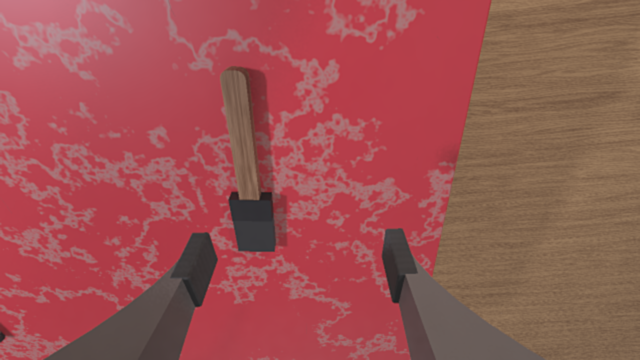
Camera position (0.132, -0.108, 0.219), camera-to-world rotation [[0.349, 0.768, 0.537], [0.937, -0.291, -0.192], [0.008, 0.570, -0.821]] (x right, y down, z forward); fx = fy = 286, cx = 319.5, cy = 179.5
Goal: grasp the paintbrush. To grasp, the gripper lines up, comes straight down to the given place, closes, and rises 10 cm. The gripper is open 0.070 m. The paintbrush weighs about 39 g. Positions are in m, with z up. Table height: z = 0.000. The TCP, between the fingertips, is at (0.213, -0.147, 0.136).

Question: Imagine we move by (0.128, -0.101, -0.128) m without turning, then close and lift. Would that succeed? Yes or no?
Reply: No

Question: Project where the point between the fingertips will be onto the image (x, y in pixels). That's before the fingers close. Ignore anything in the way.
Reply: (265, 254)

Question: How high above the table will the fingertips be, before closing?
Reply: 0.009 m

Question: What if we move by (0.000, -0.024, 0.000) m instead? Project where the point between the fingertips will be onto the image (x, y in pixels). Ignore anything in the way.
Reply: (248, 258)

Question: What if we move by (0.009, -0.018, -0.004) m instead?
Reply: (270, 260)
